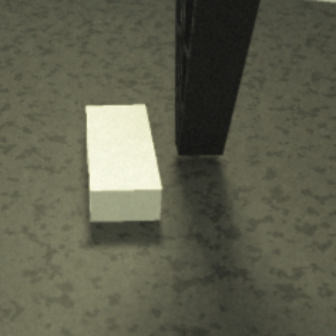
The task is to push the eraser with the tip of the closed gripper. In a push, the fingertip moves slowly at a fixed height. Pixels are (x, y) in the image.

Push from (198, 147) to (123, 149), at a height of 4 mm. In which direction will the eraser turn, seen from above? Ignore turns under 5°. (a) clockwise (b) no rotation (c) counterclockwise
c
